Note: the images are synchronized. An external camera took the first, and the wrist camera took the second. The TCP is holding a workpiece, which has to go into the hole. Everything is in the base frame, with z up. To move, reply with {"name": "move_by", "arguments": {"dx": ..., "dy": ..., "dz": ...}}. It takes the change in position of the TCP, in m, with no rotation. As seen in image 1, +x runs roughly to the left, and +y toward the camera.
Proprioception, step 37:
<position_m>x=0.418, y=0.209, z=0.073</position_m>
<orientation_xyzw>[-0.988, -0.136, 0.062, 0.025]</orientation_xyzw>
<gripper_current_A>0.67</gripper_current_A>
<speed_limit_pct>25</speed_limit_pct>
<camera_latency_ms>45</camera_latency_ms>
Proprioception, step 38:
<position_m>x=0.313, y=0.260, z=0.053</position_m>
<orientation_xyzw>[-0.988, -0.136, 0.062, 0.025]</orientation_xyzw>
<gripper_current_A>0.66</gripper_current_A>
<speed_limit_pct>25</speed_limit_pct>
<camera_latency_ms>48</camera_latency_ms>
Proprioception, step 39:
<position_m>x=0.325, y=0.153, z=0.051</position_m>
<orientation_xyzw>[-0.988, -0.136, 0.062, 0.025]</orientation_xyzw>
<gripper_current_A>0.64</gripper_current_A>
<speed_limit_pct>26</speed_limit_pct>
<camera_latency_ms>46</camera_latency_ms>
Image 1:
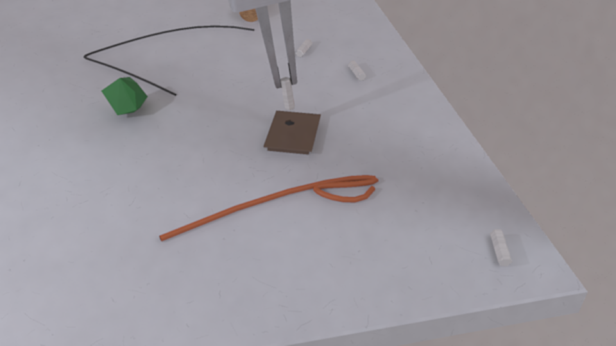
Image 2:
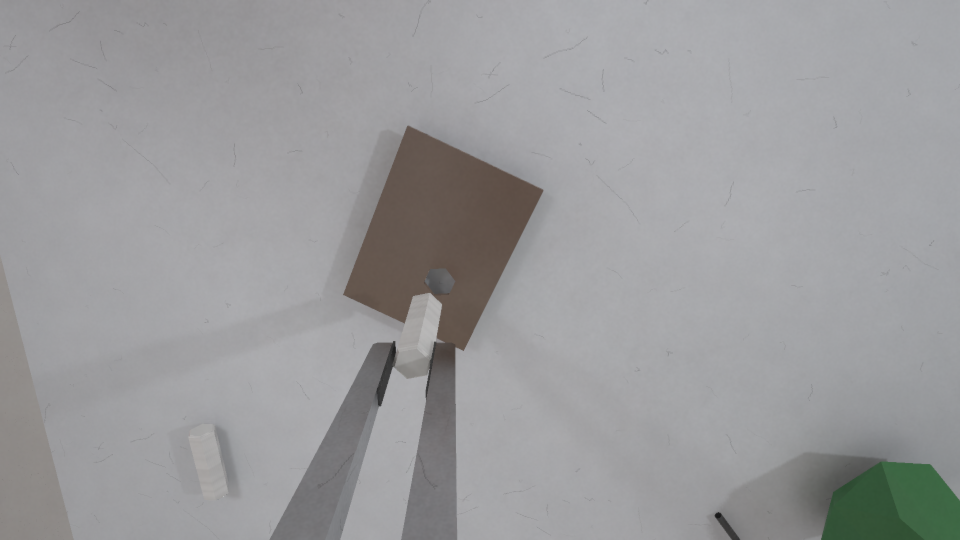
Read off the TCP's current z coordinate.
0.051
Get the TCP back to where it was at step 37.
{"name": "move_by", "arguments": {"dx": 0.093, "dy": 0.056, "dz": 0.022}}
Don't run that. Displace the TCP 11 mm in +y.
{"name": "move_by", "arguments": {"dx": 0.000, "dy": 0.011, "dz": 0.000}}
